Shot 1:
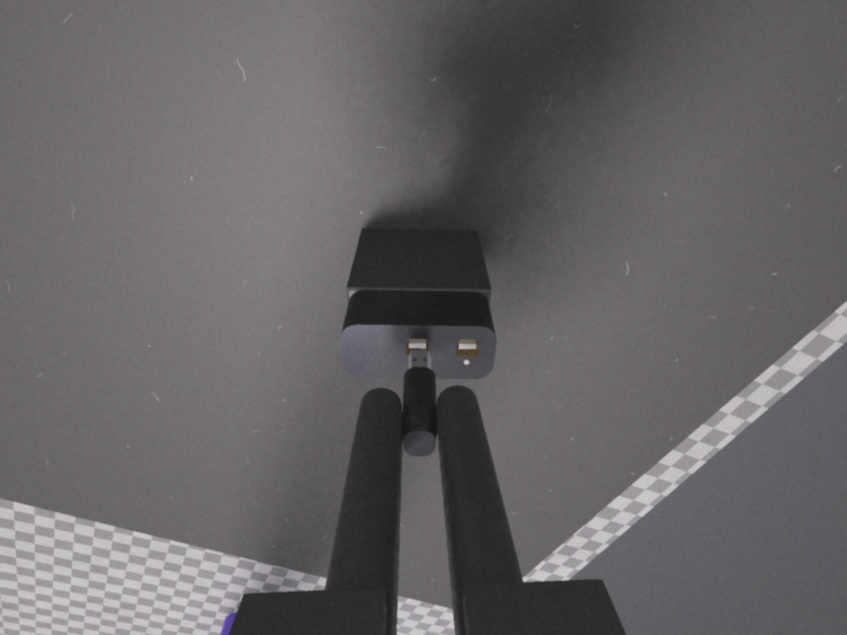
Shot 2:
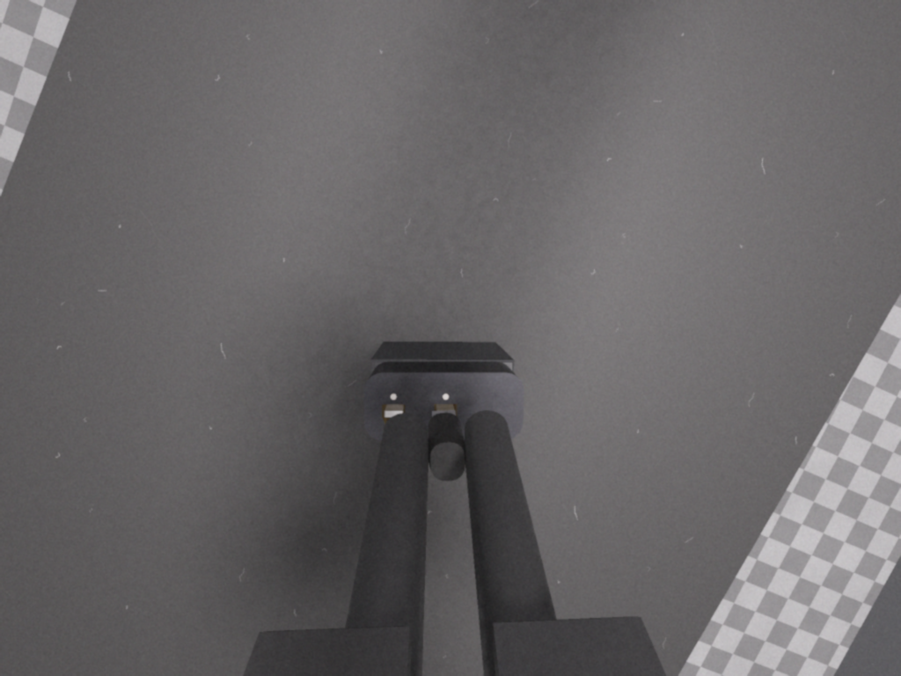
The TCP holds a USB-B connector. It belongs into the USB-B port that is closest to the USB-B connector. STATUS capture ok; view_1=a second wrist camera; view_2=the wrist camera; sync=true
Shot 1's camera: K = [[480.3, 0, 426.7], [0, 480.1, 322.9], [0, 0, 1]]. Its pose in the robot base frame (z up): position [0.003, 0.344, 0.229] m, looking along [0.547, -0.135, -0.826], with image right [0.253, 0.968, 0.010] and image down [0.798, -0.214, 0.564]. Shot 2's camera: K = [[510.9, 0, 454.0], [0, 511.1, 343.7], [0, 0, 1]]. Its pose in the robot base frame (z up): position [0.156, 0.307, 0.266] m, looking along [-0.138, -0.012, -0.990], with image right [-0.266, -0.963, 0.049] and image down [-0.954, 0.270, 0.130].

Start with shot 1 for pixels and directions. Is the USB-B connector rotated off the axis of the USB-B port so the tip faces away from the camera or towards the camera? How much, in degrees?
0 deg
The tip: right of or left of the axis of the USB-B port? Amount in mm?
Right, 1 mm
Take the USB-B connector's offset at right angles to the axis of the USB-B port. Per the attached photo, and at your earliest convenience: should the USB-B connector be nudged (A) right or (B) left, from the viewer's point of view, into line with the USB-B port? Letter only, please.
B
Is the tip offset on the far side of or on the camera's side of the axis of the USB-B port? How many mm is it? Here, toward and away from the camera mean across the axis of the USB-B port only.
0 mm
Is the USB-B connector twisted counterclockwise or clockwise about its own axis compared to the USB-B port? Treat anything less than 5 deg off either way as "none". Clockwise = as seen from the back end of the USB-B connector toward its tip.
none
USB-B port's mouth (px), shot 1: (417, 347)
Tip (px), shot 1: (419, 357)
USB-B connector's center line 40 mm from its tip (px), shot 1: (419, 443)
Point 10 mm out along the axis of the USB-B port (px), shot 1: (417, 364)
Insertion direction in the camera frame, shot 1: [-0.01, -0.56, 0.83]
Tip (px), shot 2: (443, 420)
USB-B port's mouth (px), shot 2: (445, 414)
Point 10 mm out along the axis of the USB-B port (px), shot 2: (446, 422)
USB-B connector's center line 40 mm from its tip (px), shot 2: (447, 461)
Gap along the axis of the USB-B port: 7 mm
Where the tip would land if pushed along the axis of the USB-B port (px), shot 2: (443, 415)
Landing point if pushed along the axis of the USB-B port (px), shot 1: (419, 346)
